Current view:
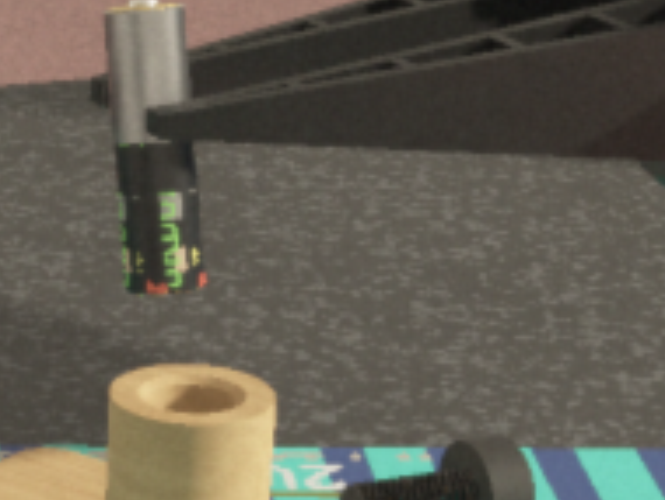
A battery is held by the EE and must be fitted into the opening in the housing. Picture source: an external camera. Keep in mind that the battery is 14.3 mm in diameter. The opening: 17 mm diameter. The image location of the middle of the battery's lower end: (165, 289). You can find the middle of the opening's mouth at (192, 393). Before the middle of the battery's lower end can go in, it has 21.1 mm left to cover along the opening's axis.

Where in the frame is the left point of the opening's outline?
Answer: (146, 391)

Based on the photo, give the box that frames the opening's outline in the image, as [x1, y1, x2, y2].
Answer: [146, 377, 239, 410]

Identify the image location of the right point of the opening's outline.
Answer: (239, 396)

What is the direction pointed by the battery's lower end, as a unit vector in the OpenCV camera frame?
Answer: [0.09, 0.97, 0.22]

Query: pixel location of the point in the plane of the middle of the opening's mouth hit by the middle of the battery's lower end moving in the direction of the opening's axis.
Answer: (160, 399)

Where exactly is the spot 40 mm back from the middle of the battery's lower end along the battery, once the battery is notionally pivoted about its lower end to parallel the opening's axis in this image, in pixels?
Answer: (175, 70)

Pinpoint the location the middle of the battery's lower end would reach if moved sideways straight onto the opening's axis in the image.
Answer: (198, 284)

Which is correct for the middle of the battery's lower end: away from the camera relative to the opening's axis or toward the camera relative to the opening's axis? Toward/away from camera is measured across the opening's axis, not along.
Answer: toward

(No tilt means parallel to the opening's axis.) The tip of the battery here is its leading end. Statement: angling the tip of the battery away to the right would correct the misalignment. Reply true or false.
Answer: false

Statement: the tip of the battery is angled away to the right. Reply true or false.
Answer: true

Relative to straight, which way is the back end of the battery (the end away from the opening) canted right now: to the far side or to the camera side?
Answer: Far side

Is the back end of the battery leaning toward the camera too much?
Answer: No
